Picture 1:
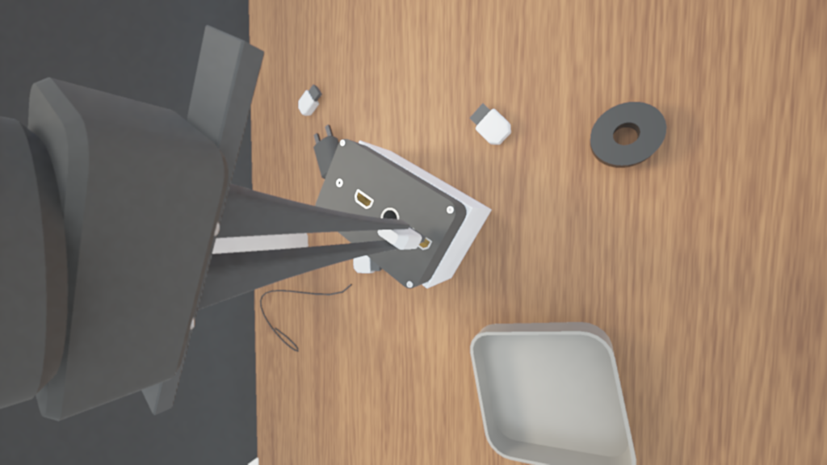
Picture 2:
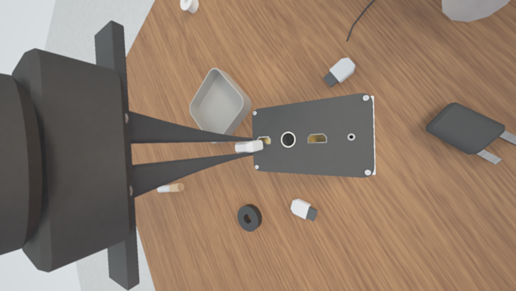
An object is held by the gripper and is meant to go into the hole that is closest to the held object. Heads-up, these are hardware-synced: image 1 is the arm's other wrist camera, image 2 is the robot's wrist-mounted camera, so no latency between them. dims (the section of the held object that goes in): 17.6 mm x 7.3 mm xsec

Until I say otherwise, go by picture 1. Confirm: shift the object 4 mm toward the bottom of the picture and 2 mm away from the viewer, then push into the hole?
Not yet. Tilt the object's rear end 3.2° toward the bottom of the picture and 3.4° away from the viewer, pivoting on its leading end. Then make that move, and push it straight in.
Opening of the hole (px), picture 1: (419, 239)
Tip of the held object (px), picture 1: (415, 235)
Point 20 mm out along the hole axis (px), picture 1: (406, 241)
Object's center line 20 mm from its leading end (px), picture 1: (402, 235)
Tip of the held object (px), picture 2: (260, 144)
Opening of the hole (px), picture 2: (263, 140)
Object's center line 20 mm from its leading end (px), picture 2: (250, 146)
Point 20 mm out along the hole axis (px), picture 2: (255, 140)
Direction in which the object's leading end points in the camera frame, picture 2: [0.54, -0.11, 0.83]
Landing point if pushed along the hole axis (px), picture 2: (264, 144)
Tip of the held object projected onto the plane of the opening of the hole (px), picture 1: (421, 234)
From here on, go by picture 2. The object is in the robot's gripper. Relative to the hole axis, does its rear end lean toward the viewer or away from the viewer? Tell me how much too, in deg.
0.7° away
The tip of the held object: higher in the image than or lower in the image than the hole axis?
Lower
